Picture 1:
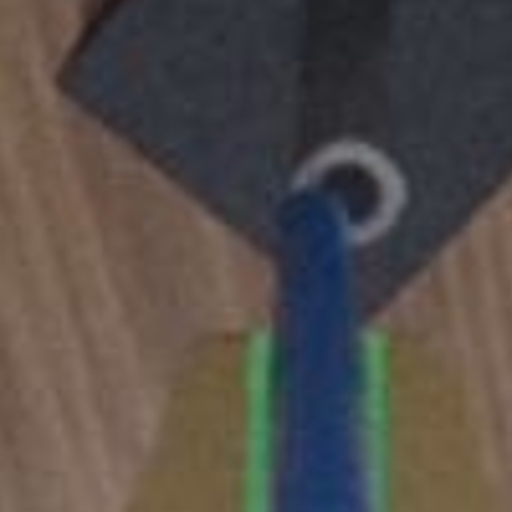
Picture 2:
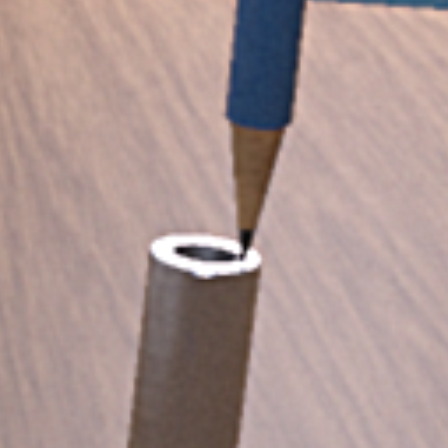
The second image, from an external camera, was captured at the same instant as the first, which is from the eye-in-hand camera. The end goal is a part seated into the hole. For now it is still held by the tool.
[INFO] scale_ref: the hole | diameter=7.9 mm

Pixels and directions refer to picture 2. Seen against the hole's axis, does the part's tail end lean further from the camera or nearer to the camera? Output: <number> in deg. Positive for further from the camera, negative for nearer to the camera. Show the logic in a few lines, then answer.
Leading end at (243, 261)
20 mm back along its center line: (261, 89)
If it were straight, that would be at (265, 83)
The difference has a component of 4.8 px nearer to the camera
At about 2.26 px/mm, that's 4.8 / 2.26 = 2.1 mm
Its tail end leans asin(2.1 / 20) = 6° that way, so its leading end points further from the camera
Answer: -6
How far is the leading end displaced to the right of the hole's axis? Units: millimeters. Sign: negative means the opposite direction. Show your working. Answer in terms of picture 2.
Leading end at (243, 261), hole at (205, 253)
Gap along the axis ≈ 0.2 mm
Pushed straight in, it lands at (243, 263)
Its miss has a component of 38.0 px to the right
Scale that way ≈ 9.23 px/mm
Offset = 38.0 / 9.23 = 4.1 mm
Answer: 4.1
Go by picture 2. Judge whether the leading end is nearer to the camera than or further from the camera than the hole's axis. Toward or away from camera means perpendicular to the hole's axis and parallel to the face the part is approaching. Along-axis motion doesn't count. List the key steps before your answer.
Picture 2: leading end at (243, 261), hole at (205, 253)
Picture 1: leading end at (310, 180), hole at (347, 194)
Let g be the gap along the axis, d the offset away from picture 2's camera, and s the offset to the right in picture 2
s ≈ 4.1 mm
In picture 2 it looks -0.3 mm out along the axis: 0.95 g + 0.3 d = -0.3
In picture 1 it looks -1.7 mm out along the axis: 0.35 g + 0.94 d - 0.03 s = -1.7
Solving: g = 0.2 mm, d = -1.8 mm
Answer: Nearer
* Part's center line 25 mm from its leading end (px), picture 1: (312, 242)
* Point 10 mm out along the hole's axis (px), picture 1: (348, 227)
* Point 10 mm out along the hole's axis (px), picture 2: (216, 166)
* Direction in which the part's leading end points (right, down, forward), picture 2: [-0.05, 0.92, 0.39]
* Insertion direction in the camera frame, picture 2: [-0.08, 0.95, 0.29]
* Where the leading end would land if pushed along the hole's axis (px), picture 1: (310, 180)
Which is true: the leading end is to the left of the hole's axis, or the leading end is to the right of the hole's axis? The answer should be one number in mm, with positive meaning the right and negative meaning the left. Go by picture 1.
-4.1
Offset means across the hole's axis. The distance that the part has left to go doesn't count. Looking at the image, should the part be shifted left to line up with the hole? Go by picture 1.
No
